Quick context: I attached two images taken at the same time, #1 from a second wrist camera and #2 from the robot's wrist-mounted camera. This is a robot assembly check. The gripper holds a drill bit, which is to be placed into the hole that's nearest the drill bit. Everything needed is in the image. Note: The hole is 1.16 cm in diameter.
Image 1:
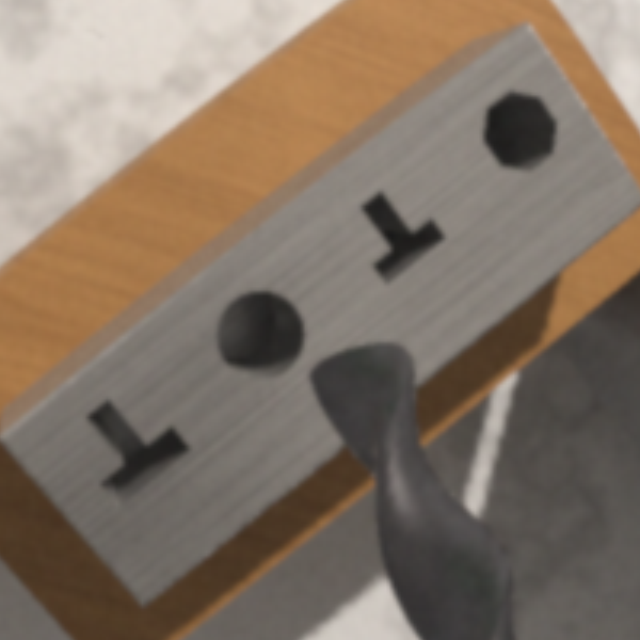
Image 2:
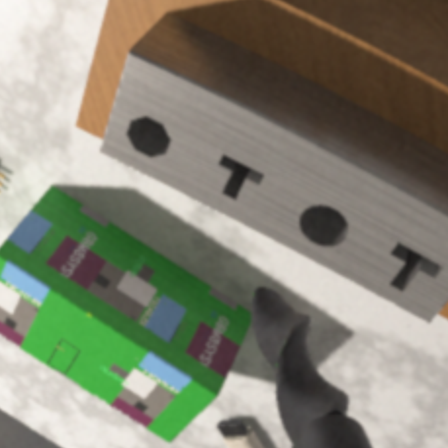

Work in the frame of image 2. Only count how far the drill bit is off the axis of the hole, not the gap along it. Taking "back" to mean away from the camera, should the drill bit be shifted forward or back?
back
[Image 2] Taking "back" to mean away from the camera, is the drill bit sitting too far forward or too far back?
too far forward
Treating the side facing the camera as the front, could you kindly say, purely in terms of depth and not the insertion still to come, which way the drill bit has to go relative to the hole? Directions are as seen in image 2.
Toward the back
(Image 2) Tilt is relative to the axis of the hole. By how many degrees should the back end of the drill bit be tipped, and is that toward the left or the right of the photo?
18°, toward the left.
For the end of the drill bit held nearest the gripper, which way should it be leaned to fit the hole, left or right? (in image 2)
left
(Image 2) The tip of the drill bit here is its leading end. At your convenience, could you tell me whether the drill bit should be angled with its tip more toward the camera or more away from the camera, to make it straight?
Toward
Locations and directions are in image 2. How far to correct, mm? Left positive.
-4 mm
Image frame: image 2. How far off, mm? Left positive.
4 mm
